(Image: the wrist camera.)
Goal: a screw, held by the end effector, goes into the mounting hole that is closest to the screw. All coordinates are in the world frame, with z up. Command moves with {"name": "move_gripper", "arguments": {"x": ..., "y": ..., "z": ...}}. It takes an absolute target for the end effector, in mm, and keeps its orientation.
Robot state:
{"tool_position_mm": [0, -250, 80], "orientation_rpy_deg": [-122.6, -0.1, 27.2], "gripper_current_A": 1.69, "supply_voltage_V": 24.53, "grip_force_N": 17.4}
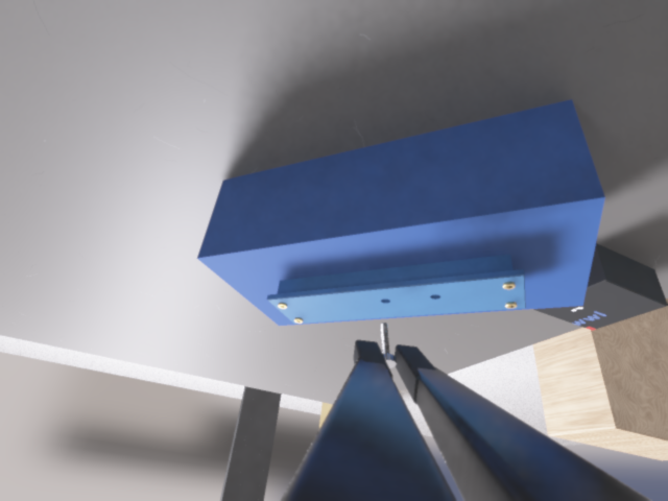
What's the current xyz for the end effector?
[0, -250, 80]
